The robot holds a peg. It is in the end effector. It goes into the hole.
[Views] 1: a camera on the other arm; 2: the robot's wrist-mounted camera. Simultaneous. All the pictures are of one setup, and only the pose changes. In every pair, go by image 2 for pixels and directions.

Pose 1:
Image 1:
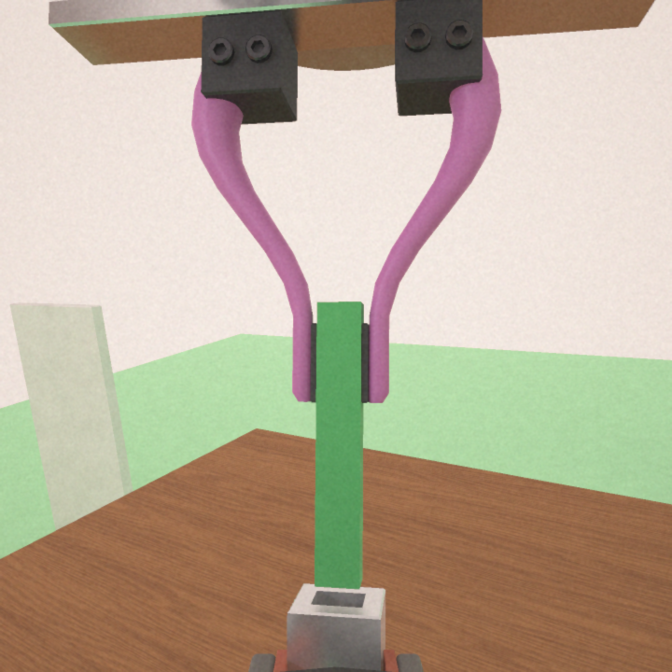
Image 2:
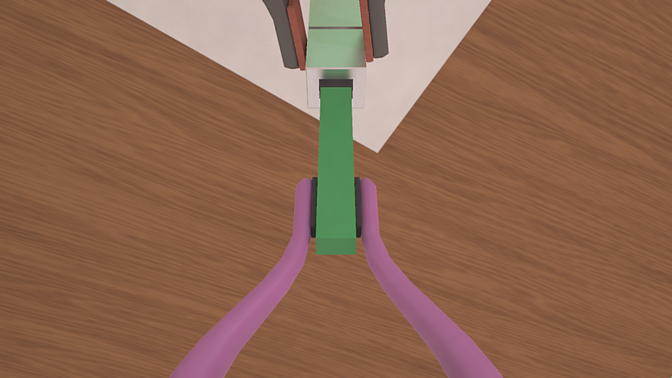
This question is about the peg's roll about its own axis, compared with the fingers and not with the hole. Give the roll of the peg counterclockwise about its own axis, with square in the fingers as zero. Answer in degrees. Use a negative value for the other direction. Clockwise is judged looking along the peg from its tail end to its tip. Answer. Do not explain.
0
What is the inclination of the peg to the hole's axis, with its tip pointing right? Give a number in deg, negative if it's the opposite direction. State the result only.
0
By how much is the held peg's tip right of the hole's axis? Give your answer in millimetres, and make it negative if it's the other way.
0.0
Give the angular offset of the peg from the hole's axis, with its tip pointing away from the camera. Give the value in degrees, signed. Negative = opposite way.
0
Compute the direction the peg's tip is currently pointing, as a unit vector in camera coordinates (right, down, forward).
[0.00, -0.72, 0.69]
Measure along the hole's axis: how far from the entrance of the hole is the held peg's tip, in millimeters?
3.3 mm

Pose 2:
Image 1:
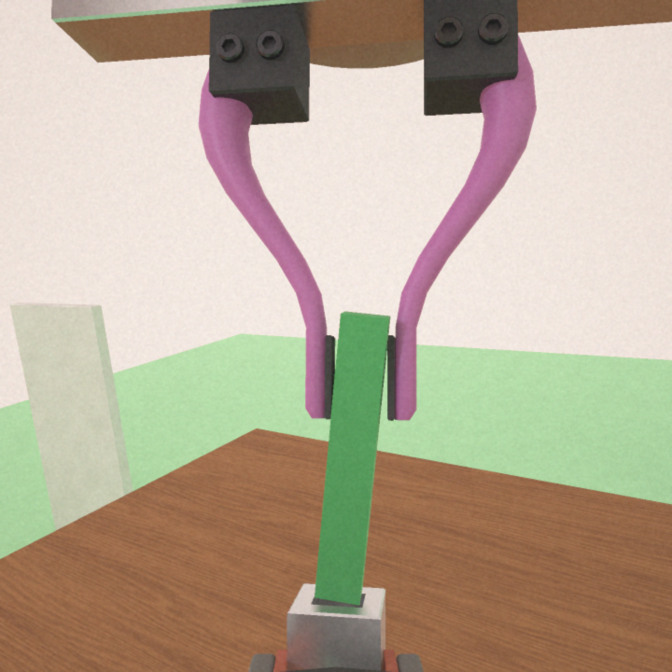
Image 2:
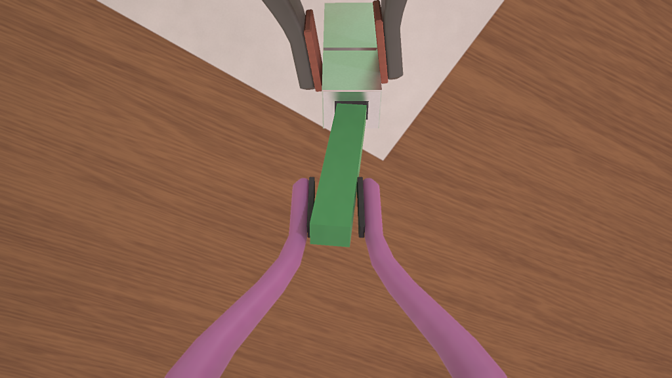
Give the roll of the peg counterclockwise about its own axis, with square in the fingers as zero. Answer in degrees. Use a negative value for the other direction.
-1
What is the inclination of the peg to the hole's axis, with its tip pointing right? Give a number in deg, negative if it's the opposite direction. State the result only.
6
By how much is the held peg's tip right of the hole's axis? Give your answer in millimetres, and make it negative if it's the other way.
0.0
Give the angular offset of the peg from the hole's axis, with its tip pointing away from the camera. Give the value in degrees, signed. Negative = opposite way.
10
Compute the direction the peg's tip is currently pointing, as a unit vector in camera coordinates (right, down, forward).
[0.11, -0.59, 0.80]
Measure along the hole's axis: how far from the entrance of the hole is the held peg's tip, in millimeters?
1.1 mm
